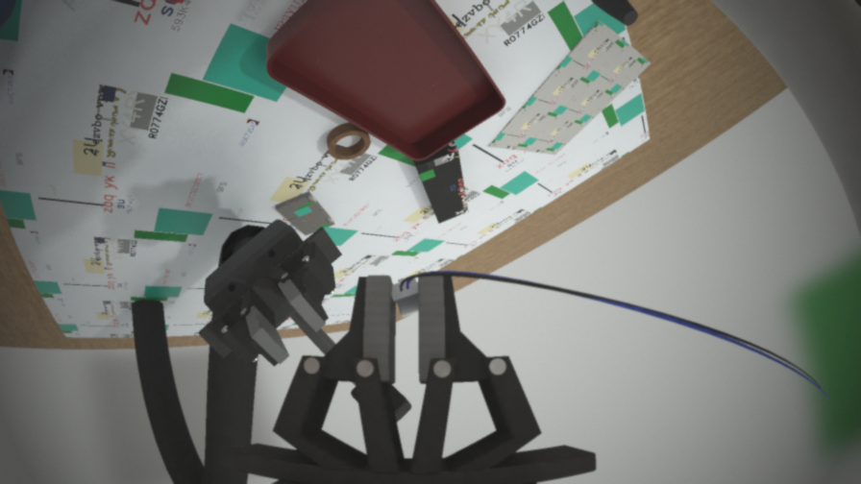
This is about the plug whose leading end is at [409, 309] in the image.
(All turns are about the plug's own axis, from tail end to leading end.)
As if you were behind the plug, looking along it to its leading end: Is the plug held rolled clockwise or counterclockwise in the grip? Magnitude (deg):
18.6° counterclockwise
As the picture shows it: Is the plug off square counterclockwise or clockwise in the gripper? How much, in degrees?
18.6° counterclockwise
